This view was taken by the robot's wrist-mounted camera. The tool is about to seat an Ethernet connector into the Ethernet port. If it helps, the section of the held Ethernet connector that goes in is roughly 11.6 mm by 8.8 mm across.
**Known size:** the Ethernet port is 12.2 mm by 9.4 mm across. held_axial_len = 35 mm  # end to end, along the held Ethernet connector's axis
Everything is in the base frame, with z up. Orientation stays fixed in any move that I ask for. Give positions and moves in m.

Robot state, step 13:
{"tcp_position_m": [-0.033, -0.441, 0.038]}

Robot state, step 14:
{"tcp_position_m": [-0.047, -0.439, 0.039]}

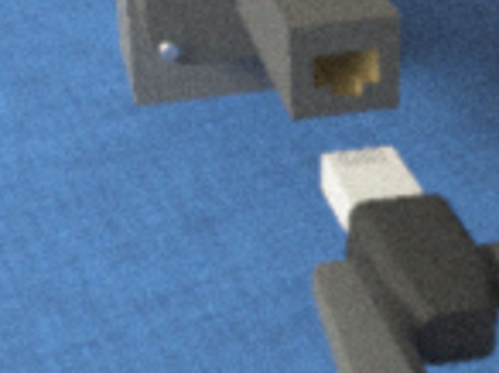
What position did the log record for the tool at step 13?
[-0.033, -0.441, 0.038]

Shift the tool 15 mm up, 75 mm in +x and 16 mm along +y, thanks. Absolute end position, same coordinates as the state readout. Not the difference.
[0.028, -0.423, 0.054]
